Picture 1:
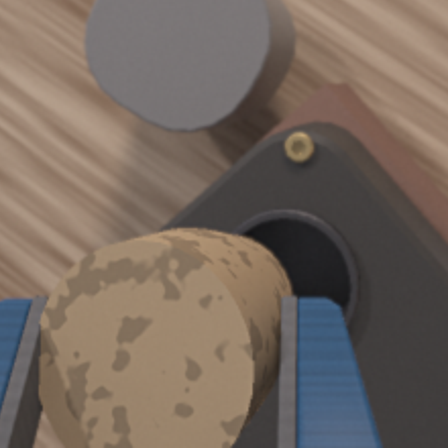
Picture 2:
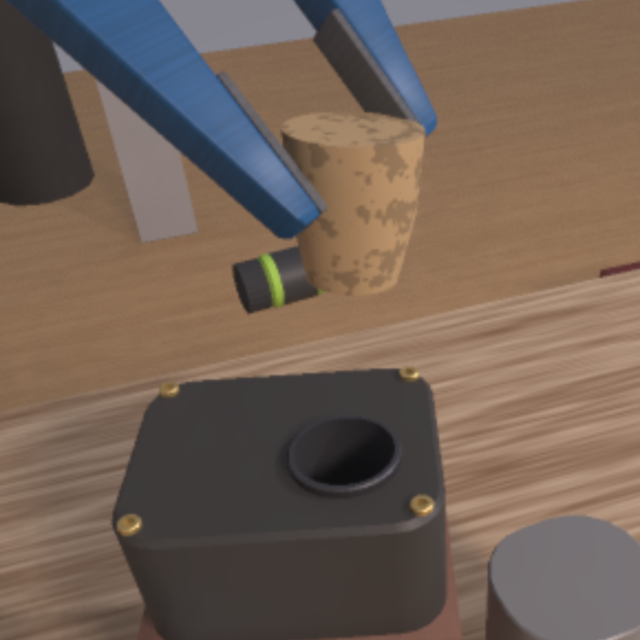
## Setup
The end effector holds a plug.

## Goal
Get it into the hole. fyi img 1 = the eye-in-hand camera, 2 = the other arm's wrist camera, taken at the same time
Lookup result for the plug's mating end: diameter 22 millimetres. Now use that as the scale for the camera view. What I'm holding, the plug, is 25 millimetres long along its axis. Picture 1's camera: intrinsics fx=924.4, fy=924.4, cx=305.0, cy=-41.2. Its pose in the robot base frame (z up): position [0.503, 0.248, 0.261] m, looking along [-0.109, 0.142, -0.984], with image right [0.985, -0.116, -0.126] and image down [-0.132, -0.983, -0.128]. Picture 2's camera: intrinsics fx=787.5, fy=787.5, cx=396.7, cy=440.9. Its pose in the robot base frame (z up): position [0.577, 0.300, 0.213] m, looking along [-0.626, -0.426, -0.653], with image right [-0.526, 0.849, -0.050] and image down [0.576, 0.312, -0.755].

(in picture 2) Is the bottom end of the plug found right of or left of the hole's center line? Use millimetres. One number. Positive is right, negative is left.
5.5
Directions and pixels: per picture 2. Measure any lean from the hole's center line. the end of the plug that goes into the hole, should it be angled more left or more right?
right
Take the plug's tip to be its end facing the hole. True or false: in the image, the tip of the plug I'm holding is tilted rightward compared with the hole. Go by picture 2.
False
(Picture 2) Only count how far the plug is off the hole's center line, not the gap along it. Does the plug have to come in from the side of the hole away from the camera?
No
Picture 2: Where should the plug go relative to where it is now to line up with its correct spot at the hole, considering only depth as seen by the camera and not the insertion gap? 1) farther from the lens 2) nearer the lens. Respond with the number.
1
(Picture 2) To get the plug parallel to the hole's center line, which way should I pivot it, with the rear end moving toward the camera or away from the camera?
toward
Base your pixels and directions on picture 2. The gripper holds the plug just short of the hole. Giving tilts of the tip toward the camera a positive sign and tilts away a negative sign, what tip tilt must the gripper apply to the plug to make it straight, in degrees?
-5.6°
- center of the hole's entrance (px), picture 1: [284, 286]
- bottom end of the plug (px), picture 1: [229, 303]
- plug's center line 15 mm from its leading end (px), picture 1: [182, 335]
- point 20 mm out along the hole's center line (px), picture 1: [265, 315]
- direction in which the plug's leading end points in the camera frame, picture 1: [0.26, 0.13, 0.96]
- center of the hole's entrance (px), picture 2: [344, 450]
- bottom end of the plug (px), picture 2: [352, 276]
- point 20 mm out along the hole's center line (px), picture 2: [335, 377]
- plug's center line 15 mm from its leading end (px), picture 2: [353, 193]
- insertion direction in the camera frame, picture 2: [0.05, 0.76, 0.65]
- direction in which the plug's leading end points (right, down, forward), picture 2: [-0.04, 0.82, 0.57]
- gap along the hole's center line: 45.6 mm
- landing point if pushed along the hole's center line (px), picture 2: [370, 463]
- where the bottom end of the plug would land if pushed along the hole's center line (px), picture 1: [284, 240]
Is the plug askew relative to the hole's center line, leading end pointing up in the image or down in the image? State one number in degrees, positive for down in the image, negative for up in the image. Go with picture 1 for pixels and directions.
0.1
